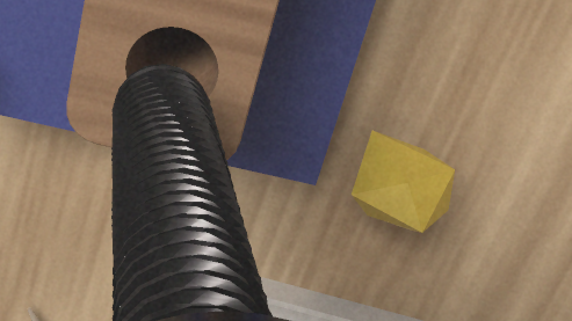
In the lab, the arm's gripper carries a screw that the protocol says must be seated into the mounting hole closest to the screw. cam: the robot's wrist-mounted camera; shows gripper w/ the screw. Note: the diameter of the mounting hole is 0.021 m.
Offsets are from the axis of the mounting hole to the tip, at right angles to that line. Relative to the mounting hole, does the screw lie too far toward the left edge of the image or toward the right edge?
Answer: It lies too far toward the left edge.

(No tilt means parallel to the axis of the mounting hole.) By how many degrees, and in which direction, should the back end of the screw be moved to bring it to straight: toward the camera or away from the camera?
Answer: 5°, away from the camera

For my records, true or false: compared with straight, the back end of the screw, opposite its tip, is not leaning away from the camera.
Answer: True

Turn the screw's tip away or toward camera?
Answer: toward

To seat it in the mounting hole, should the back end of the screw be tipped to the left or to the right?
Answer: left
